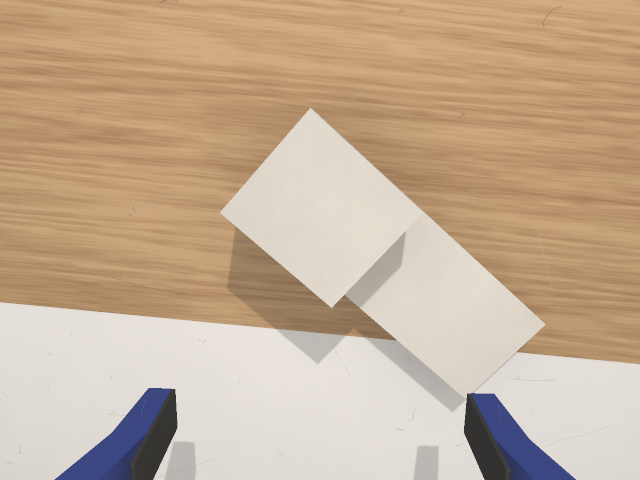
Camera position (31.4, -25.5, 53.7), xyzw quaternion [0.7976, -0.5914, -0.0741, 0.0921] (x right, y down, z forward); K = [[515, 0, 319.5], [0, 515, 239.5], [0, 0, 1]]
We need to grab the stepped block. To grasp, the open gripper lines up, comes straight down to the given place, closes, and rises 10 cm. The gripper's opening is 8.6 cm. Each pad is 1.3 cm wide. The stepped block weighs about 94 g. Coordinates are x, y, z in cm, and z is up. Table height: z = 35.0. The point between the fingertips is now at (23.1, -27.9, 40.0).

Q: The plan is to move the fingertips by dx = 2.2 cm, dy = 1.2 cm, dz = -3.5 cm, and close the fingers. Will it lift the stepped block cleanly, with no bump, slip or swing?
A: No
